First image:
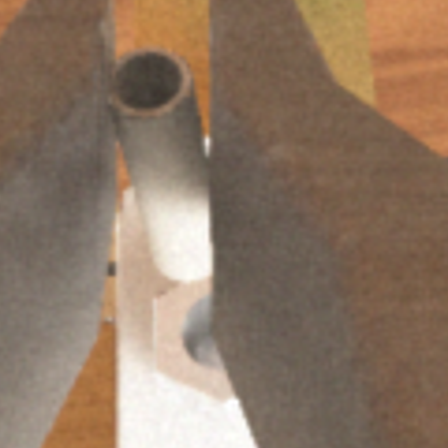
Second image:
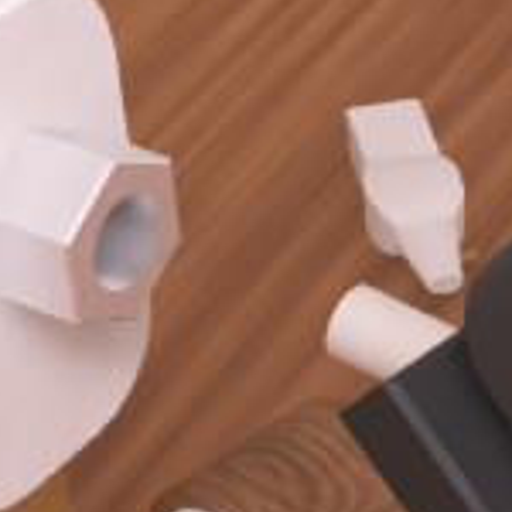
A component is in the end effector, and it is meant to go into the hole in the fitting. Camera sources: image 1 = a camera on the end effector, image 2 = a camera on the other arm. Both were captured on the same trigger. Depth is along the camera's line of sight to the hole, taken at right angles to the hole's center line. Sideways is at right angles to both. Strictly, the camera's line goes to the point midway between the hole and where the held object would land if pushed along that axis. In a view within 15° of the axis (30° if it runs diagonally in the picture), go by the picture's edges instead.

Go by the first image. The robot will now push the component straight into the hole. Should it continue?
No. Swing the component's rear end 4° left and 4° toward the camera, pivoting on its leading end. Then push it straight in.
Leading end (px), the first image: [188, 248]
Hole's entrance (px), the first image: [223, 330]
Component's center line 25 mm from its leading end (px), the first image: [153, 104]
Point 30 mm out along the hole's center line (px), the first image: [179, 224]
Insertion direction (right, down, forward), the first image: [0.15, 0.53, 0.83]
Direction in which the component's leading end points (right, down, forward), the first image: [0.10, 0.61, 0.78]
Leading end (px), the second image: [350, 321]
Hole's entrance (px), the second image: [126, 241]
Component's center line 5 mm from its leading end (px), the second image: [395, 343]
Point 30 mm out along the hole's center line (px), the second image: [398, 340]
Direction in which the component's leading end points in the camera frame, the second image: [-0.85, -0.41, 0.31]
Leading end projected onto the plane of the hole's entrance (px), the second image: [126, 239]
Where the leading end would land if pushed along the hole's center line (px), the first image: [223, 332]
